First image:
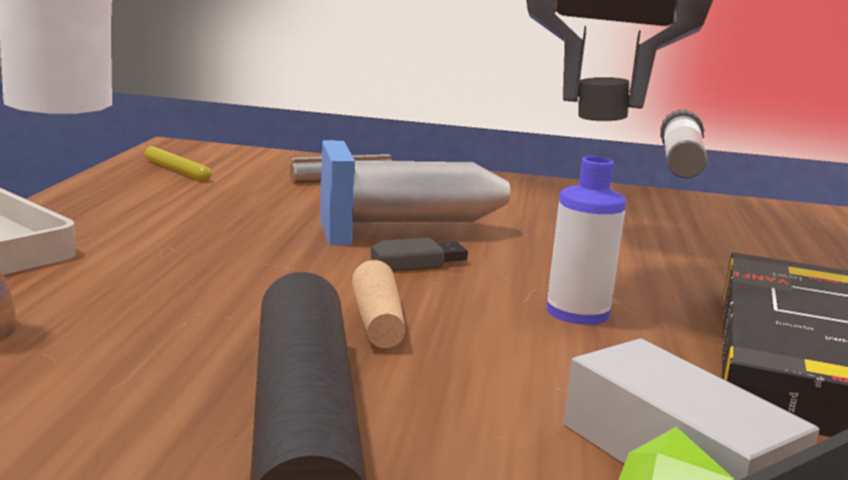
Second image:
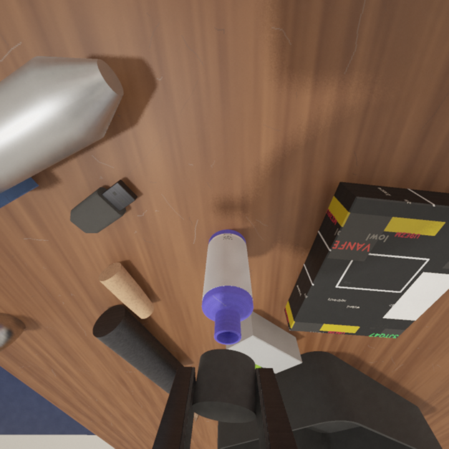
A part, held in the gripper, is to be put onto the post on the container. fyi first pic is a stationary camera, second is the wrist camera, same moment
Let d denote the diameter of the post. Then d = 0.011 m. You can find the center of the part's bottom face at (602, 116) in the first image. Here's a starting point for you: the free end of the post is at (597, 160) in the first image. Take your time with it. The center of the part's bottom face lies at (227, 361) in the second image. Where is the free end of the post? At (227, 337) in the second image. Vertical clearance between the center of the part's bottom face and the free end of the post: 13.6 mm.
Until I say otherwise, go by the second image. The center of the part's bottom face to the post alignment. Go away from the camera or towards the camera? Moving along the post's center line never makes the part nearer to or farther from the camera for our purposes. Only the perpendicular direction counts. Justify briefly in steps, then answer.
The second image: leading end at (227, 361), post at (227, 337)
The first image: leading end at (602, 116), post at (597, 160)
Let g be the gap along the axis, d the offset away from the second image's camera, and s the offset to the right in the second image
s ≈ -0.2 mm
In the second image it looks 6.8 mm out along the axis: 0.88 g + 0.47 d = 6.8
In the first image it looks 15.7 mm out along the axis: 0.98 g - 0.22 d = 15.7
Solving: g = 13.6 mm, d = -10.9 mm
Answer: Away
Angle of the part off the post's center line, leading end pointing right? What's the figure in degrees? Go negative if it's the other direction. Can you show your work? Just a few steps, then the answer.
Leading end at (227, 361)
10 mm back along its center line: (224, 400)
If it were straight, that would be at (227, 400)
The difference has a component of 3.2 px left
At about 3.52 px/mm, that's 3.2 / 3.52 = 0.9 mm
Its tail end leans asin(0.9 / 10) = 5° that way, so its leading end points right
Answer: 5
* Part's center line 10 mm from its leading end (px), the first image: (603, 88)
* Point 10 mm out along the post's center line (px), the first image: (601, 132)
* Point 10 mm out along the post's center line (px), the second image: (227, 365)
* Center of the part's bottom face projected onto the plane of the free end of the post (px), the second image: (227, 322)
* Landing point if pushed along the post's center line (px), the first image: (598, 153)
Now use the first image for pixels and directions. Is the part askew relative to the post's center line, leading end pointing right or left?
Right
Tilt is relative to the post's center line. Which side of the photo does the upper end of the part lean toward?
The left.
